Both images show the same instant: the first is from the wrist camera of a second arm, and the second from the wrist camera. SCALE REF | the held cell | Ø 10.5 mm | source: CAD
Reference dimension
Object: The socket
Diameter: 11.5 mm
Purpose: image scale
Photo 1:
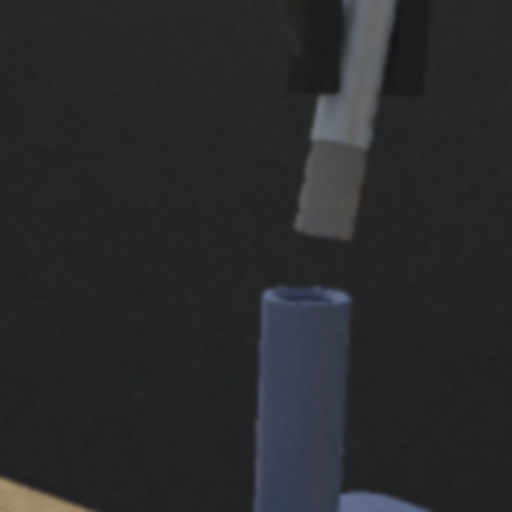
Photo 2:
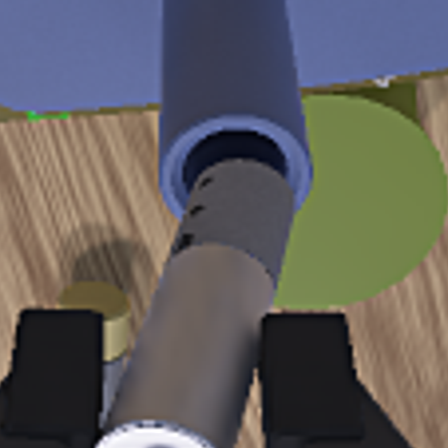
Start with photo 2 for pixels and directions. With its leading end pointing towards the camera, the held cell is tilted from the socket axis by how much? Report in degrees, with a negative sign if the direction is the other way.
-1
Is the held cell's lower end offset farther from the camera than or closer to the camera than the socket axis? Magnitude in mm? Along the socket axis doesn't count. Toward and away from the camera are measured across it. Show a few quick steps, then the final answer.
Photo 2: leading end at (243, 201), socket at (235, 178)
Photo 1: leading end at (322, 235), socket at (306, 295)
Let g be the gap along the axis, d the offset away from photo 2's camera, and s the offset to the right in photo 2
s ≈ 0.6 mm
In photo 2 it looks 2.5 mm out along the axis: 0.51 g + 0.86 d = 2.5
In photo 1 it looks 11.1 mm out along the axis: 0.98 g + 0.14 d - 0.13 s = 11.1
Solving: g = 12.0 mm, d = -4.2 mm
So: 4.2 mm closer
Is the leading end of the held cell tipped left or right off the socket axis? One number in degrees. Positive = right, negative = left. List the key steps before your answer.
Leading end at (243, 201)
30 mm back along its center line: (190, 372)
If it were straight, that would be at (257, 375)
The difference has a component of 65.8 px left
At about 12.08 px/mm, that's 65.8 / 12.08 = 5.4 mm
Its rear end leans asin(5.4 / 30) = 10° that way, so its leading end points right
So: 10
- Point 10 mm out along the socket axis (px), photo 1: (309, 242)
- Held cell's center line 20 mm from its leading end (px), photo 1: (343, 126)
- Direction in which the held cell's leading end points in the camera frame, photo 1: [-0.19, 0.98, 0.10]
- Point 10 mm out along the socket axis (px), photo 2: (239, 225)
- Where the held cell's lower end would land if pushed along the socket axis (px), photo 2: (239, 145)
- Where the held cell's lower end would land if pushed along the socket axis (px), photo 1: (319, 299)
